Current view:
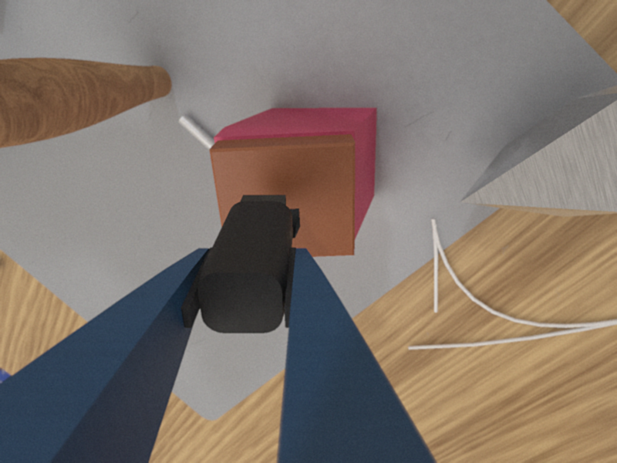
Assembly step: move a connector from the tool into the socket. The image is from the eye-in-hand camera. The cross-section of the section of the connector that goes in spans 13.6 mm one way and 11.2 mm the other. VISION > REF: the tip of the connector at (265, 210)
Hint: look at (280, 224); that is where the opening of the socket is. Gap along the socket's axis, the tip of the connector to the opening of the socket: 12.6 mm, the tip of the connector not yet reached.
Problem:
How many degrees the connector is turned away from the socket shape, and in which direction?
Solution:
3° clockwise
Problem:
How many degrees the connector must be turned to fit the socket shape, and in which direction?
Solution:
3° counterclockwise
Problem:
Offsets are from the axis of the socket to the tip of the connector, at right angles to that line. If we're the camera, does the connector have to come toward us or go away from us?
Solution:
away from us
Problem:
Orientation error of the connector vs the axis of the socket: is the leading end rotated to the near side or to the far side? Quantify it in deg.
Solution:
0°
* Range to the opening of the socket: 14.2 cm
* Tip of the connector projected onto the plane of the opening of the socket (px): (268, 197)
